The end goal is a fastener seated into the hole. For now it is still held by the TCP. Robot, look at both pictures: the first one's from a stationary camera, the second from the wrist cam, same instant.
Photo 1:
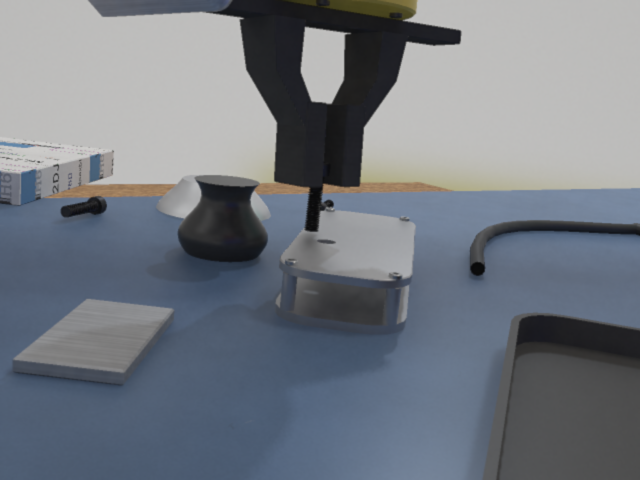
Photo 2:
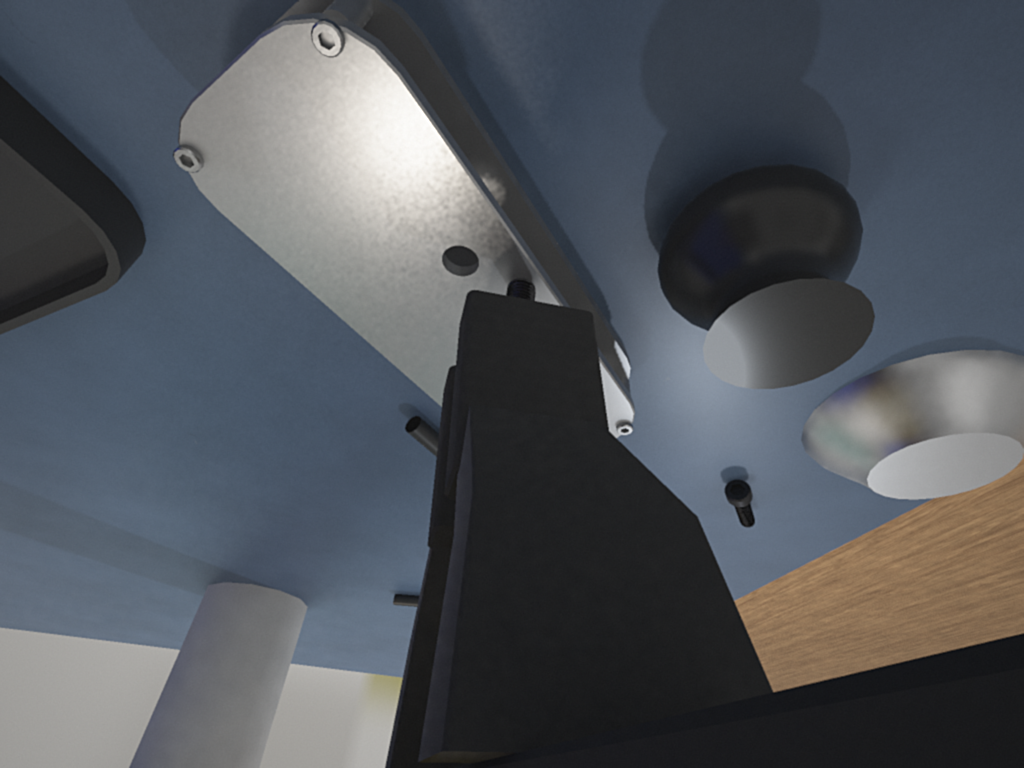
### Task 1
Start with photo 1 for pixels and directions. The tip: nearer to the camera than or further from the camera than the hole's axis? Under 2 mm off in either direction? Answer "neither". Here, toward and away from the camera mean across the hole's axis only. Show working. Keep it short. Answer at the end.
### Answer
Photo 1: tip at [311, 230], hole at [326, 241]
Photo 2: tip at [521, 289], hole at [460, 261]
Let g be the gap along the axis, d the offset away from photo 1's camera, and s the offset to the right in photo 1
s ≈ -6.4 mm
In photo 1 it looks 3.8 mm out along the axis: 0.98 g + 0.22 d = 3.8
In photo 2 it looks 13.2 mm across the axis (right is positive): 0.8 d - 0.6 s = 13.2
Solving: g = 1.3 mm, d = 11.7 mm
So: further
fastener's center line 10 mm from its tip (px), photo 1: [314, 206]
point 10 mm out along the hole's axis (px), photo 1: [329, 216]
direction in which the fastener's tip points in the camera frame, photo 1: [-0.11, 0.96, 0.24]
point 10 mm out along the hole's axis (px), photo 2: [453, 294]
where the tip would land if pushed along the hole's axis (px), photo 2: [521, 284]
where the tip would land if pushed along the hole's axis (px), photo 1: [310, 233]
